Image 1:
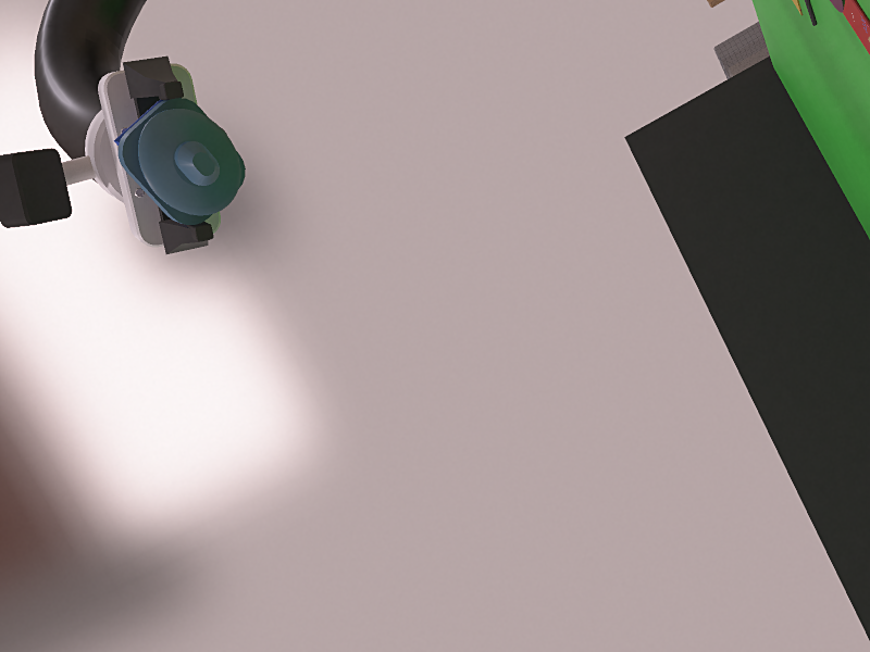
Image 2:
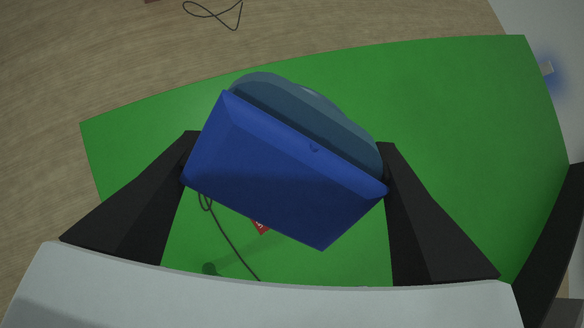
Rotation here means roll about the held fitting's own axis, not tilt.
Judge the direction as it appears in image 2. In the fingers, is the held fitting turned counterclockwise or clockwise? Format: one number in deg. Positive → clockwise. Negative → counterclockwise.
30.4
